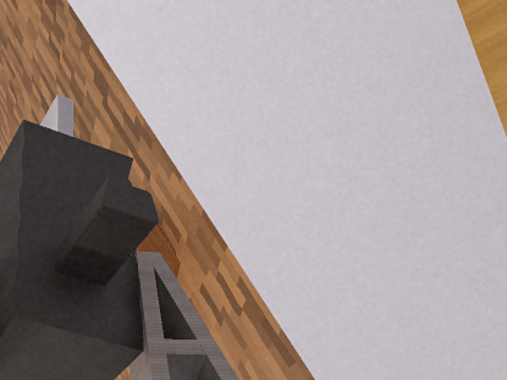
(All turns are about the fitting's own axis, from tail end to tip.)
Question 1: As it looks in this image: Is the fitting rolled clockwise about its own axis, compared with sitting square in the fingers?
yes
